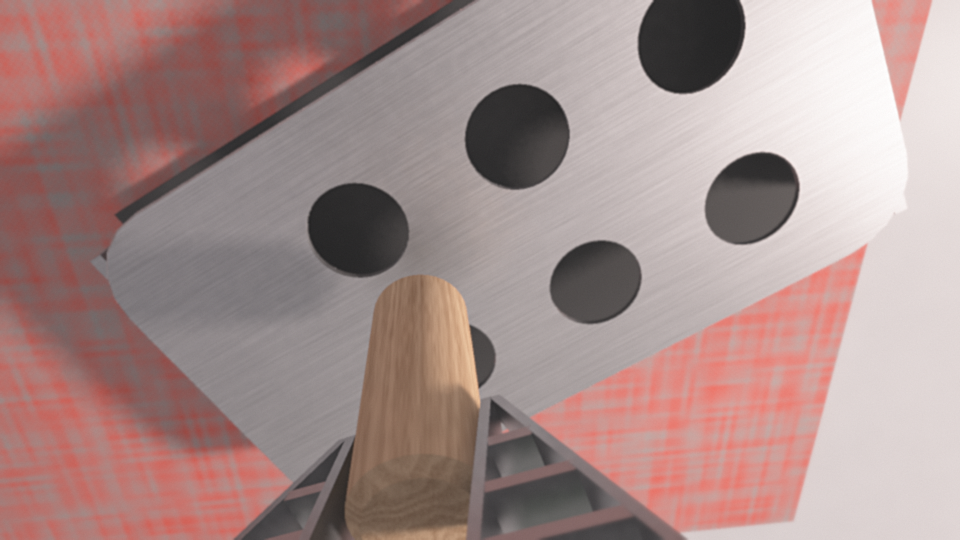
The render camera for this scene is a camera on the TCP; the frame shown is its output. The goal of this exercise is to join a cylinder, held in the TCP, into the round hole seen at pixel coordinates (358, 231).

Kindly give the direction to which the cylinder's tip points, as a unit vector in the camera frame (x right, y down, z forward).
[-0.09, -0.42, 0.90]
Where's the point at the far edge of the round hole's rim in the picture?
[354, 277]
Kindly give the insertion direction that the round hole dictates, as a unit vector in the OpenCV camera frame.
[-0.09, -0.42, 0.90]
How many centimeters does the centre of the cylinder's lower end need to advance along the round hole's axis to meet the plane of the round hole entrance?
1.57 cm
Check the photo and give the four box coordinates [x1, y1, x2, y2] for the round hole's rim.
[305, 183, 409, 277]
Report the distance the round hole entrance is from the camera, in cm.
13.7 cm
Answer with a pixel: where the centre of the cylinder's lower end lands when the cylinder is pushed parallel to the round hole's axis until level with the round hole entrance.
[420, 279]
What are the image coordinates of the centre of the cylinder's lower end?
[420, 312]
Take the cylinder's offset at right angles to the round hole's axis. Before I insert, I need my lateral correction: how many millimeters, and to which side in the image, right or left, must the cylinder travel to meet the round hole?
15.4 mm, left
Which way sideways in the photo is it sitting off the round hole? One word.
right
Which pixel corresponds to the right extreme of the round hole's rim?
[408, 238]
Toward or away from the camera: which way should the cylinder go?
Toward the camera
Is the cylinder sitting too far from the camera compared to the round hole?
Yes
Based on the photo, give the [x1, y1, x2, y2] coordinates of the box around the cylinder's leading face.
[383, 279, 456, 343]
